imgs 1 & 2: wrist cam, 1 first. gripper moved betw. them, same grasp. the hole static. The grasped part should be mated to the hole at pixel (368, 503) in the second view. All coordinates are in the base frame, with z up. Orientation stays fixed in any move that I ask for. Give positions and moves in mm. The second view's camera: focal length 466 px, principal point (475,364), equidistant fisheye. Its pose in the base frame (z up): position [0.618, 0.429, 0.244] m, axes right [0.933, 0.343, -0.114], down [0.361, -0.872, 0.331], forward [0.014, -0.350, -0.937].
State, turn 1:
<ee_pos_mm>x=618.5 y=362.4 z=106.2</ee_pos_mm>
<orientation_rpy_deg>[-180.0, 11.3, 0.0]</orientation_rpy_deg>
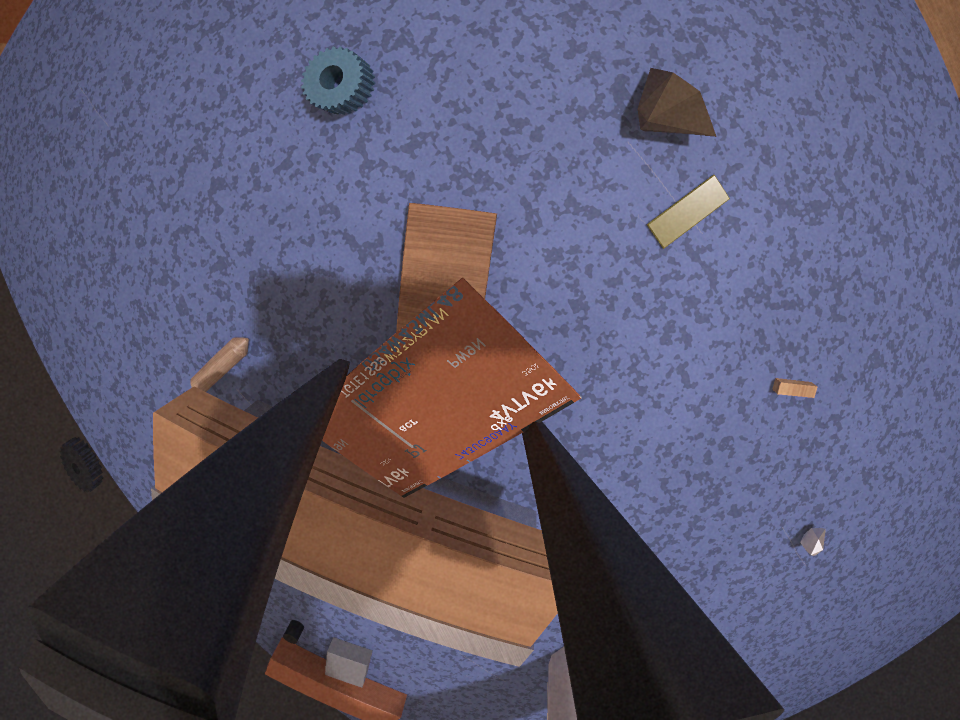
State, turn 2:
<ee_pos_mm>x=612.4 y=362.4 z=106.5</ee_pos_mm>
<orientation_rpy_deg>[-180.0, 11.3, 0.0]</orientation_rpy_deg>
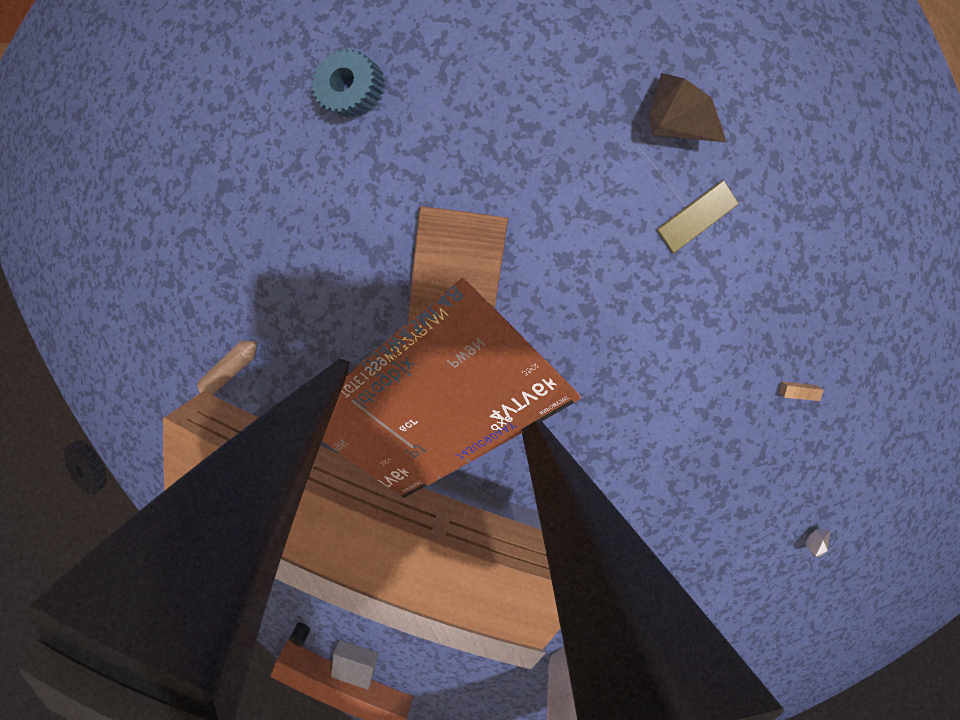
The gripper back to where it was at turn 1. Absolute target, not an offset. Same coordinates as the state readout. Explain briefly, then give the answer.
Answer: Now at x=612.4 y=362.4 z=106.5
Move by x=6.1 y=0.0 z=-0.3
x: 612.4 + 6.1 = 618.5
y: 362.4 + 0.0 = 362.4
z: 106.5 - 0.3 = 106.2
Answer: x=618.5 y=362.4 z=106.2
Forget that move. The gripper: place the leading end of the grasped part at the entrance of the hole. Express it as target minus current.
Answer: x=11.0 y=-15.6 z=1.5
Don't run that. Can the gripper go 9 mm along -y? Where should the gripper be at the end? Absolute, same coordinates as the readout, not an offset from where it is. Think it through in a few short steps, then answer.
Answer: Now at x=612.4 y=362.4 z=106.5
Move by x=0.0 y=-9.0 z=0.0
x: 612.4 + 0.0 = 612.4
y: 362.4 - 9.0 = 353.4
z: 106.5 + 0.0 = 106.5
Answer: x=612.4 y=353.4 z=106.5
